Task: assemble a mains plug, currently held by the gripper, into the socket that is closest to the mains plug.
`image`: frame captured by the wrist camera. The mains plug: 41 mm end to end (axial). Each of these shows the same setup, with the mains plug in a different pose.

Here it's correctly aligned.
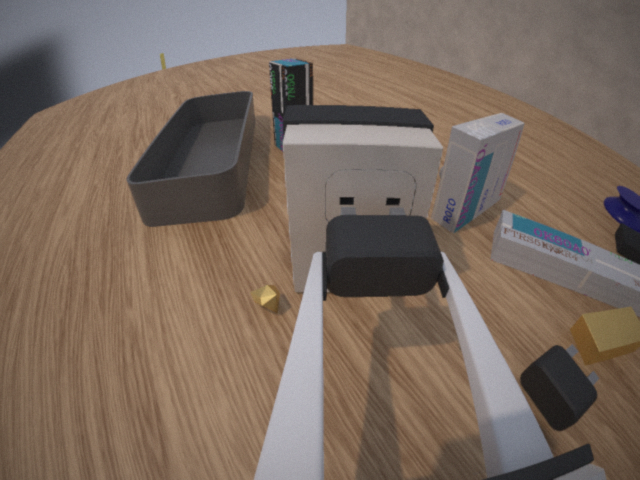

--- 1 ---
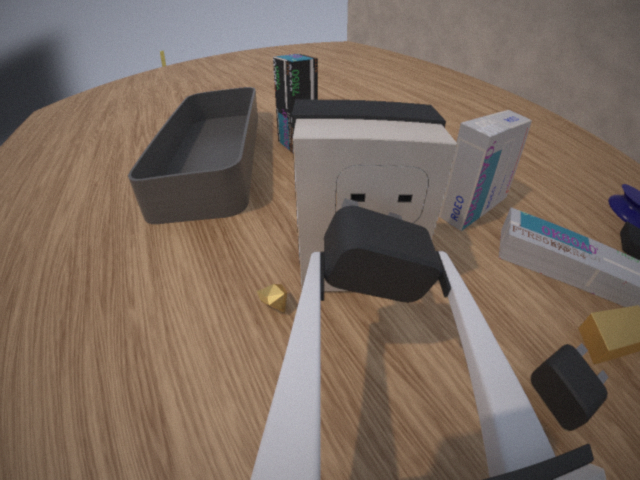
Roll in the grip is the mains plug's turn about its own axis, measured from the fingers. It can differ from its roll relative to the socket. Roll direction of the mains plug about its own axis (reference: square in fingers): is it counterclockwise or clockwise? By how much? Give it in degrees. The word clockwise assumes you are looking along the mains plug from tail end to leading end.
19° clockwise
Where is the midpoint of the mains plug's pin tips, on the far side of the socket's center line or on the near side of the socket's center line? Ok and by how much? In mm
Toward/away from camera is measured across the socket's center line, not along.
1.9 mm to the far side
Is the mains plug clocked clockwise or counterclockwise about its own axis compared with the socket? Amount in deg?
19° clockwise
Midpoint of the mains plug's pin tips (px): x=372, y=209
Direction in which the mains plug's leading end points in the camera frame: [0.00, -0.67, 0.74]
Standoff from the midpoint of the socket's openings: 4.4 mm

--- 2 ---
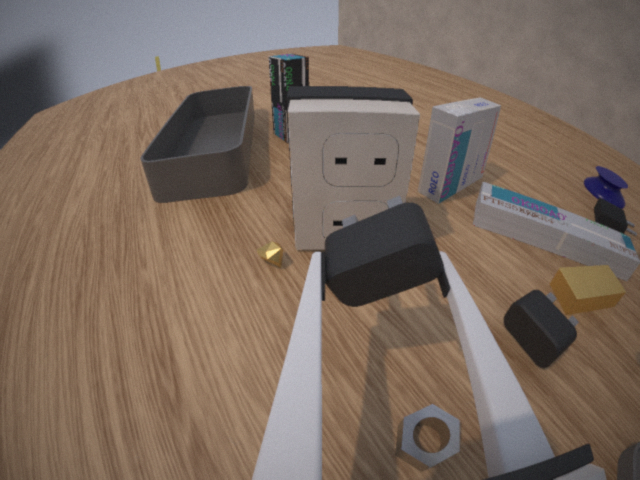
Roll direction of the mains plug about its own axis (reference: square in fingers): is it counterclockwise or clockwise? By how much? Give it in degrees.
29° counterclockwise
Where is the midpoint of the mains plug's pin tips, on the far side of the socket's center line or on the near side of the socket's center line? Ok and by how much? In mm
2.3 mm to the far side
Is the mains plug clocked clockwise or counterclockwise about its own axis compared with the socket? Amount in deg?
29° counterclockwise
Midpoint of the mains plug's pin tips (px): x=372, y=210
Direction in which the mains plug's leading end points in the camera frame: [0.00, -0.66, 0.75]
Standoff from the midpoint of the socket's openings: 43.4 mm

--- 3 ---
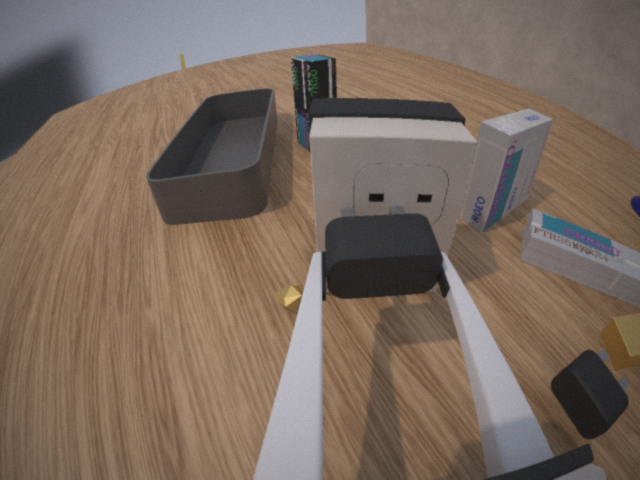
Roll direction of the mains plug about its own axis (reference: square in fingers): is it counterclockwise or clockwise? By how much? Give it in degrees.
4° counterclockwise
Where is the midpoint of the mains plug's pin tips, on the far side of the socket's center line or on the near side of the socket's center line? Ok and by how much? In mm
2.9 mm to the far side
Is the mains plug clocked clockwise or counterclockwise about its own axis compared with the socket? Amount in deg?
2° counterclockwise
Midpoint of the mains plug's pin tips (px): x=371, y=210
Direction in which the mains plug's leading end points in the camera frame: [0.00, -0.66, 0.75]
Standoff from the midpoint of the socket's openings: 1.1 mm

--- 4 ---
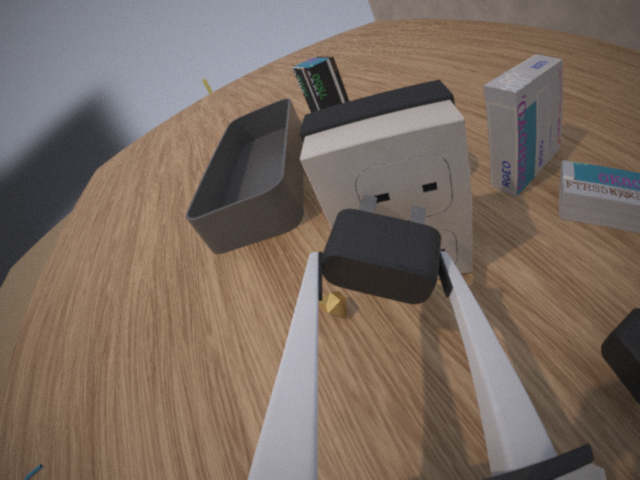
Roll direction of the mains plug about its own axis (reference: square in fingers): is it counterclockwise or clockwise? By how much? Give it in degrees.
2° counterclockwise
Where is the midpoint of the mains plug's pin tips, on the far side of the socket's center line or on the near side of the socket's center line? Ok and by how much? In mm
1.7 mm to the far side
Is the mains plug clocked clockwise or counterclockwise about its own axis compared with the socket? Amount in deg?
20° clockwise
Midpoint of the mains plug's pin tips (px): x=394, y=203
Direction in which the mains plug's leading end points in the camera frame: [0.30, -0.76, 0.58]
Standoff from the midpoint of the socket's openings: 4.0 mm

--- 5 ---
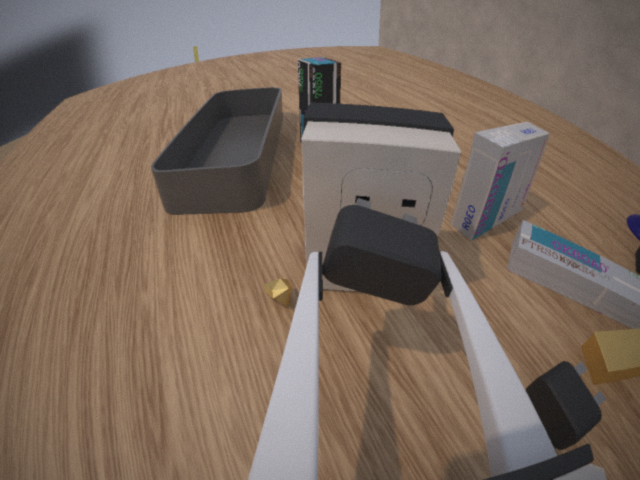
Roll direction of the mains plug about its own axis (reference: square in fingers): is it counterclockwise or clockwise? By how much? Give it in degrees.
13° clockwise
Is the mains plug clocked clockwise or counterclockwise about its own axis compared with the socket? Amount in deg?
13° clockwise
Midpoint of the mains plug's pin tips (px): x=386, y=210
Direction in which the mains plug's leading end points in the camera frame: [0.20, -0.66, 0.72]
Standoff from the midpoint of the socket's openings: 7.1 mm

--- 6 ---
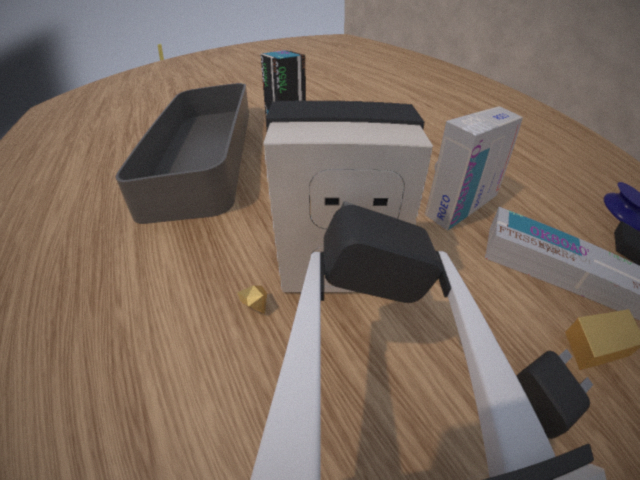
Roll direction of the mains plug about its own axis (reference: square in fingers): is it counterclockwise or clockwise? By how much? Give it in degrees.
20° clockwise
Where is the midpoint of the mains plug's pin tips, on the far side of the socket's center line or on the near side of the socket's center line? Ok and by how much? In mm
5.6 mm to the far side
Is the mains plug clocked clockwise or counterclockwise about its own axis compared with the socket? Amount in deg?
20° clockwise
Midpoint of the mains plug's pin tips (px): x=370, y=213
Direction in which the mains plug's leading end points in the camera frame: [-0.02, -0.62, 0.79]
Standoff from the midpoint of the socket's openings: 2.7 mm

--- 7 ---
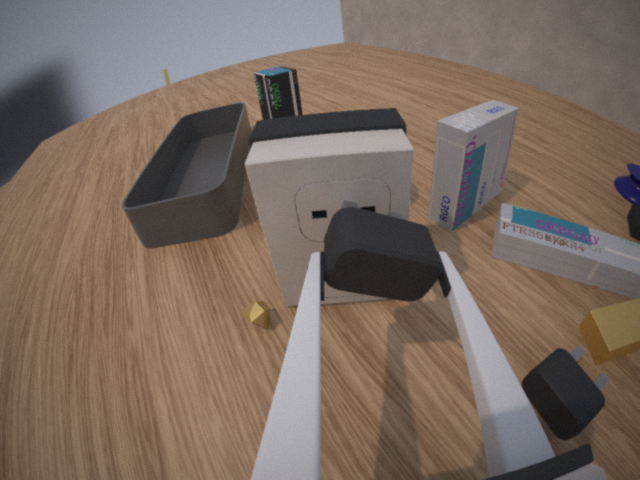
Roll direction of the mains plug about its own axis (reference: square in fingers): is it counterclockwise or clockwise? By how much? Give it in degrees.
16° clockwise
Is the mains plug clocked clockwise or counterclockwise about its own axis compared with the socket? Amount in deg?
22° clockwise
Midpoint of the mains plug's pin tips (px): x=371, y=210
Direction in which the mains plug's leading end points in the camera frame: [0.00, -0.66, 0.75]
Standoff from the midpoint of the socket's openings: 0.2 mm
